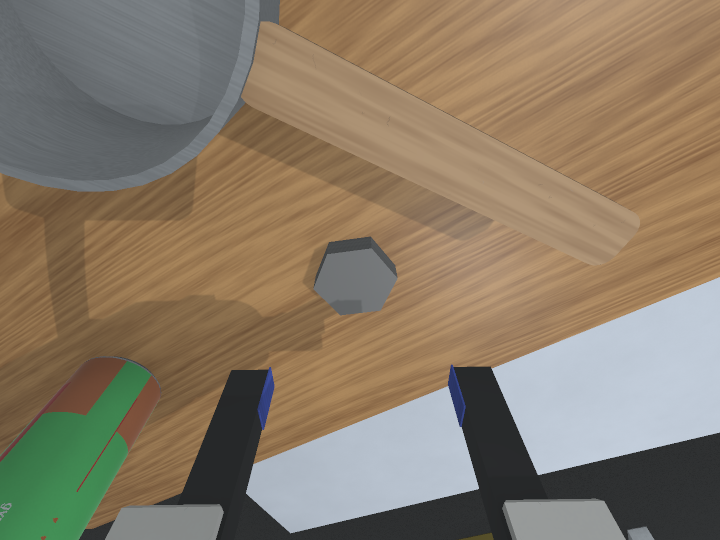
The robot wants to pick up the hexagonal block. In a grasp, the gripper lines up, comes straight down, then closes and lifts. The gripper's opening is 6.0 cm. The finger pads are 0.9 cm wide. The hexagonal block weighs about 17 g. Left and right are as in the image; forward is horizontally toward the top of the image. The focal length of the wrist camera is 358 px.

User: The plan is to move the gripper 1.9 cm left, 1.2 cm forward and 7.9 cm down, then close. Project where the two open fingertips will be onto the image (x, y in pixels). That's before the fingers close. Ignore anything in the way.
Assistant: [264, 242] and [381, 241]

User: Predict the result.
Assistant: A finger catches its edge, and pushes it aside.

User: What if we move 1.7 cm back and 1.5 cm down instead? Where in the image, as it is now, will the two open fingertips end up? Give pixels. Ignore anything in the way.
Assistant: [285, 379] and [435, 377]

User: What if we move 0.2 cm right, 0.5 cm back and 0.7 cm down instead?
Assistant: [284, 372] and [448, 370]

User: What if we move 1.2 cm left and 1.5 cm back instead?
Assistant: [245, 406] and [411, 404]

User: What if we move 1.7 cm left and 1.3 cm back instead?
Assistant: [229, 402] and [397, 400]
